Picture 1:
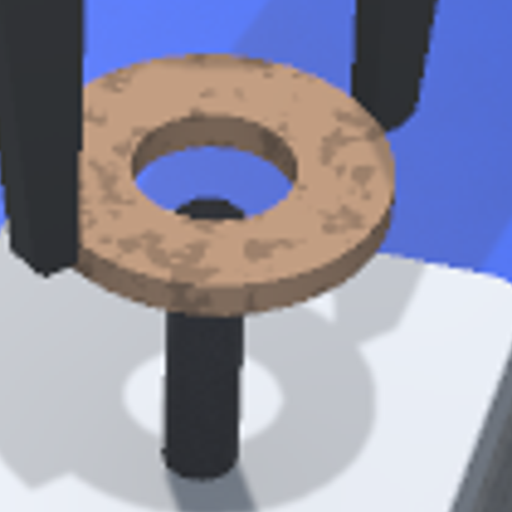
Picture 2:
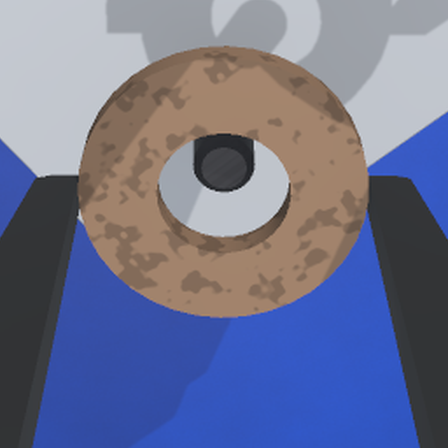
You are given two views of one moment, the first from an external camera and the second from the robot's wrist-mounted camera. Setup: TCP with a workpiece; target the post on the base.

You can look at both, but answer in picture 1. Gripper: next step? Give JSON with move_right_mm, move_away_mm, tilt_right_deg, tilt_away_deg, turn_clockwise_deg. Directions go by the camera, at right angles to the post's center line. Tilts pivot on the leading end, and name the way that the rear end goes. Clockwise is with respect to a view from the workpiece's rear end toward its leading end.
{"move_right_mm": -0.3, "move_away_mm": 0.4, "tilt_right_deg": 0, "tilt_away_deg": 1, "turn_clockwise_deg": 0}

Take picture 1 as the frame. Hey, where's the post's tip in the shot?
[209, 214]

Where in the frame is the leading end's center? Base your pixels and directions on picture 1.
[213, 200]

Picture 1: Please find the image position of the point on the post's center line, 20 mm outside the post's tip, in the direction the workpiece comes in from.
[216, 51]

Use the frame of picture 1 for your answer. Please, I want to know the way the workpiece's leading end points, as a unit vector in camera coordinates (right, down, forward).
[-0.04, 0.66, 0.75]

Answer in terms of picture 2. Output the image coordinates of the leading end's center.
[223, 179]

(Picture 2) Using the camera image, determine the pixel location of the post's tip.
[224, 168]

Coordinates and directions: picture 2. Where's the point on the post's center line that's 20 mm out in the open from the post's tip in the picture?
[225, 246]

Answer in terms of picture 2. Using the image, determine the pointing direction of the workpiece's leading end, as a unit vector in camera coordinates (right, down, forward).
[-0.03, -0.47, 0.88]

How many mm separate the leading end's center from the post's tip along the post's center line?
2.2 mm

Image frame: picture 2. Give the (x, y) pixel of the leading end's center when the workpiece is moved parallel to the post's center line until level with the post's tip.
[223, 171]

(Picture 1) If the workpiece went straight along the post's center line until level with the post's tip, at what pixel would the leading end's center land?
[212, 217]

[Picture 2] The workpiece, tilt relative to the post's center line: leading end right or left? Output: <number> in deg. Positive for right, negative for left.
0
